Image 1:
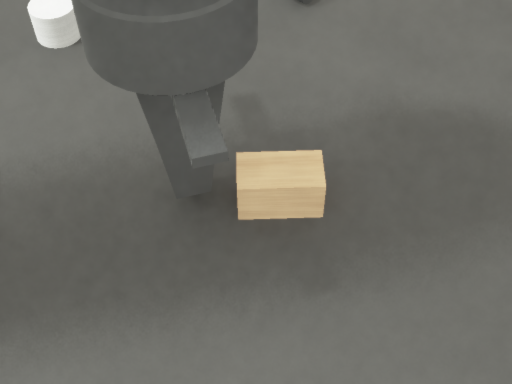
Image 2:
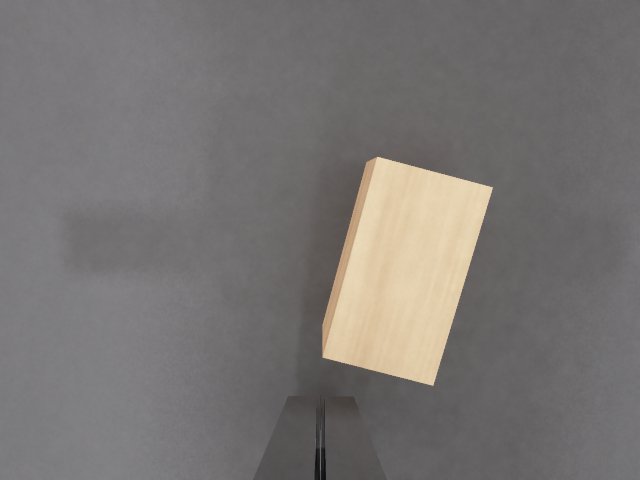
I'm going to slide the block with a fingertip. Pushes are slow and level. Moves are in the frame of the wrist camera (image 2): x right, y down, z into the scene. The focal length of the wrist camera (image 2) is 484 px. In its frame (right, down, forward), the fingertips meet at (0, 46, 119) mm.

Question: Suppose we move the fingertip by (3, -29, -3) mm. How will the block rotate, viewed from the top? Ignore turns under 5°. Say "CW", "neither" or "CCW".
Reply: CW

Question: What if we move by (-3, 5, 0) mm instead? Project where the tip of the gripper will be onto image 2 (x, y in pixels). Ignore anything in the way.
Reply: (308, 450)

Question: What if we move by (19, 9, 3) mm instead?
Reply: (397, 459)
